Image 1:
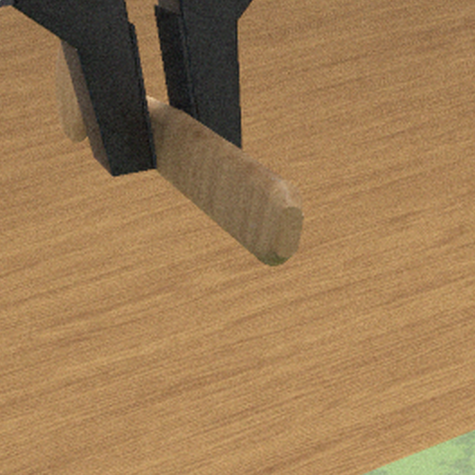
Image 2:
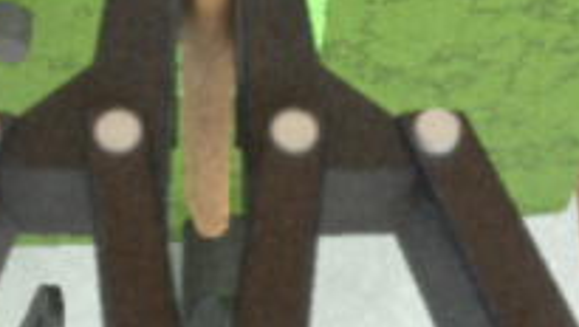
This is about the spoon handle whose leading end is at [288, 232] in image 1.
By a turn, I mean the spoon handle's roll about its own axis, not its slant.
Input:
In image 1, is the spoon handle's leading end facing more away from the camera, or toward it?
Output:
toward
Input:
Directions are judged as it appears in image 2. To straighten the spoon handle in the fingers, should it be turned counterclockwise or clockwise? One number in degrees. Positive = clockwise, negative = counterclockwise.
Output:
+18
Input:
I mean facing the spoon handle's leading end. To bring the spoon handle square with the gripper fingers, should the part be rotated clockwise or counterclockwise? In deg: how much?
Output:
counterclockwise, 18 degrees
